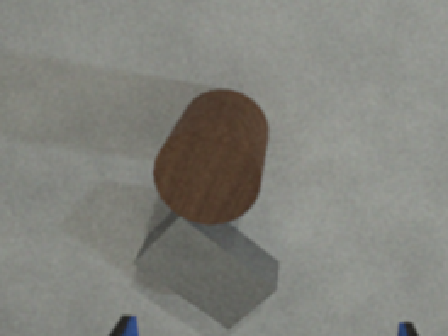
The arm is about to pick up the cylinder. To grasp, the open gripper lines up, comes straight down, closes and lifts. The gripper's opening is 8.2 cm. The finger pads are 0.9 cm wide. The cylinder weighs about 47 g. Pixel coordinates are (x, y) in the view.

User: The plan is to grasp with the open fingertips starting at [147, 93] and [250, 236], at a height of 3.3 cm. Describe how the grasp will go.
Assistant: It's held firmly, and lifts cleanly.
